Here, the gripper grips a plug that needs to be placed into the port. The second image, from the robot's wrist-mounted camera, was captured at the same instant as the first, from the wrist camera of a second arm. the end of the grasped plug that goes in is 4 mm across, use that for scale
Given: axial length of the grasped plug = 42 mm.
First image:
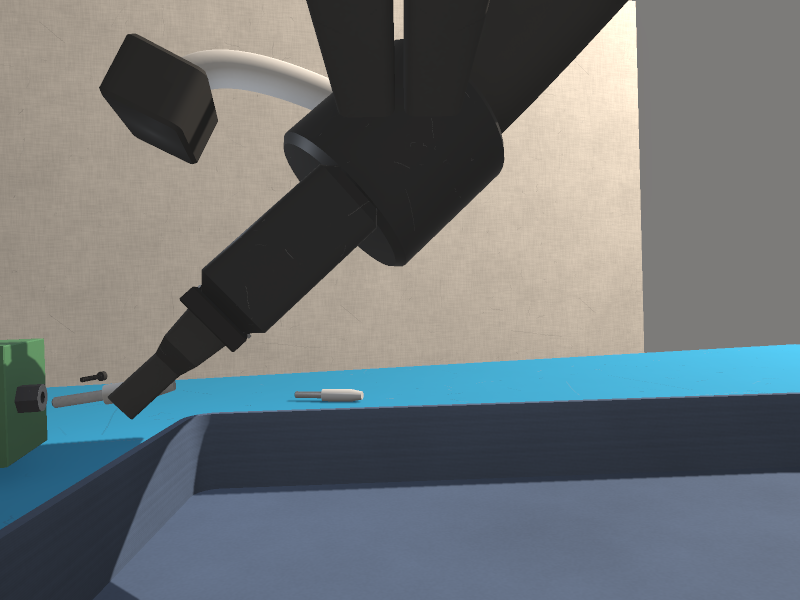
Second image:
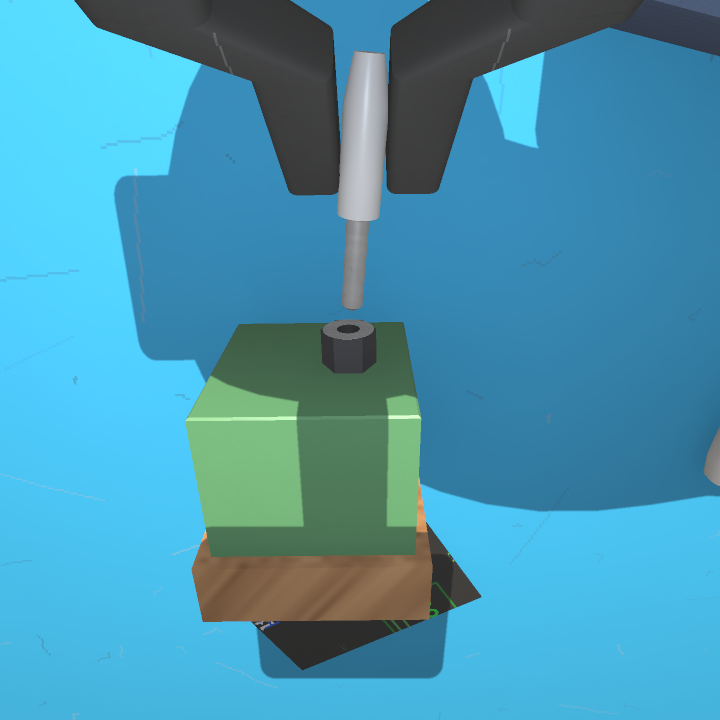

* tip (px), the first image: (53, 402)
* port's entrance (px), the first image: (42, 397)
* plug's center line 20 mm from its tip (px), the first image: (111, 393)
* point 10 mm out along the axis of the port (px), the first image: (73, 395)
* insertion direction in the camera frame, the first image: [-0.97, 0.03, -0.24]
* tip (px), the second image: (351, 307)
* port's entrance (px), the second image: (348, 329)
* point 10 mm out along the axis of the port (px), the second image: (346, 278)
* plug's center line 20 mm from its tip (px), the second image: (359, 202)
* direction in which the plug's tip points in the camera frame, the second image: [-0.08, 0.84, 0.54]
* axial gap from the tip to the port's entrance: 3.7 mm
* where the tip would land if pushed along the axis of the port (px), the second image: (352, 324)
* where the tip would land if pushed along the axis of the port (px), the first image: (42, 403)
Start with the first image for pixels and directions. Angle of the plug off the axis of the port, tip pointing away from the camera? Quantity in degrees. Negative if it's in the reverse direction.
6
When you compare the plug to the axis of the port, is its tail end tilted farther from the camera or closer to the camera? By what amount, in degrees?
6° closer
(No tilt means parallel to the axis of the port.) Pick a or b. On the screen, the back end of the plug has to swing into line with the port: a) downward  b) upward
a
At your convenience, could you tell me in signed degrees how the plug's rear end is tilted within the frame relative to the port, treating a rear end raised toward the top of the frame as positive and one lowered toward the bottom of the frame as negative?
+6°
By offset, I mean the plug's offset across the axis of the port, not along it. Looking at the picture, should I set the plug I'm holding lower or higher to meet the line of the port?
higher
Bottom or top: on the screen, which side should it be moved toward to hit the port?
top
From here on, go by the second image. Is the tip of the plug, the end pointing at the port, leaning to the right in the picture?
No
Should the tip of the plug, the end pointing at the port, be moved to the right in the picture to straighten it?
Yes
